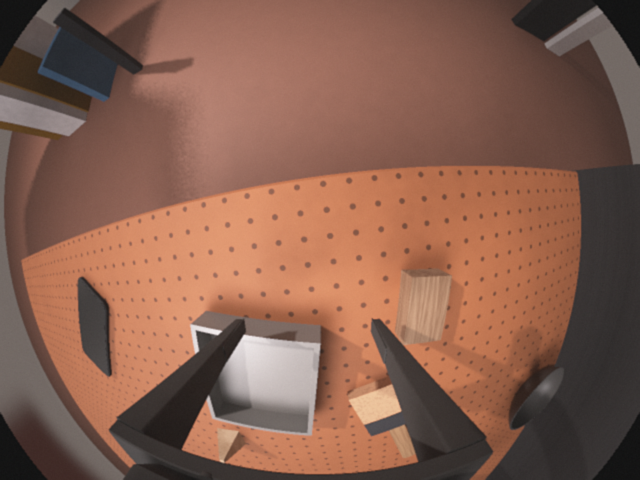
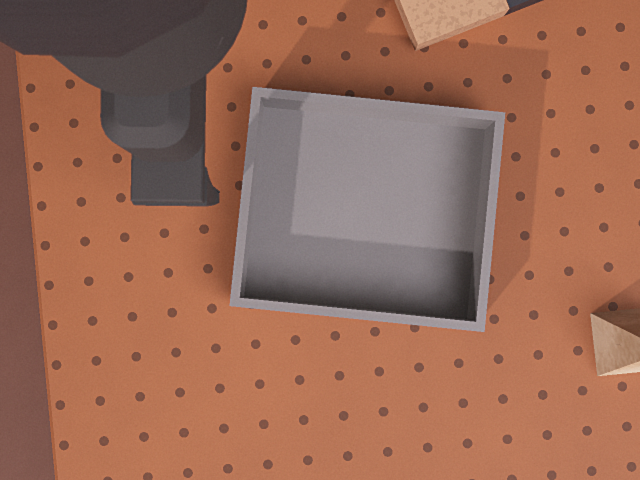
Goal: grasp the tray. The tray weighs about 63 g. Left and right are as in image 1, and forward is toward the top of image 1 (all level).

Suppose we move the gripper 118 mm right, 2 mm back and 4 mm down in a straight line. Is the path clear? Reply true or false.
true
